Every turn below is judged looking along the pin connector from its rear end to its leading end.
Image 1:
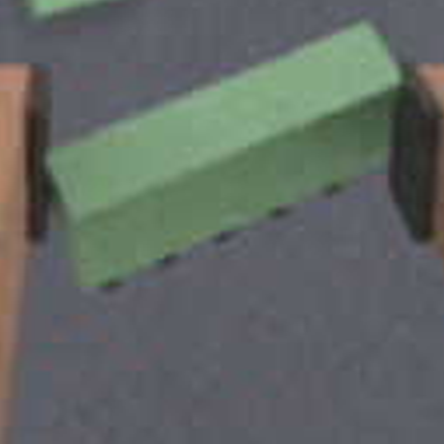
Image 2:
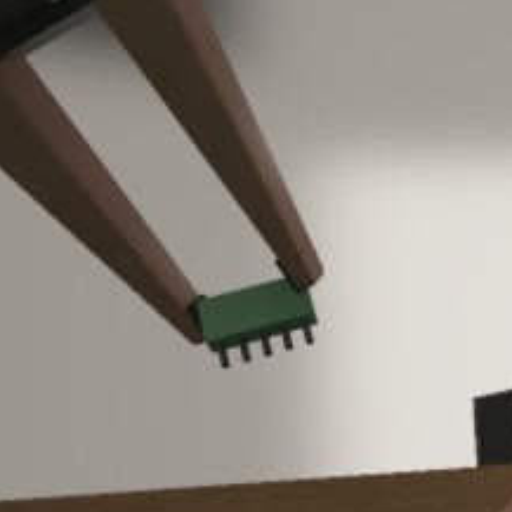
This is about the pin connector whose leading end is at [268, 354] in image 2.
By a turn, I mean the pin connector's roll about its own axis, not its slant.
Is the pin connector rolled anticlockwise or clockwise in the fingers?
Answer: anticlockwise

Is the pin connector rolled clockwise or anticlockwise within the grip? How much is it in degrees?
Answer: 23° anticlockwise
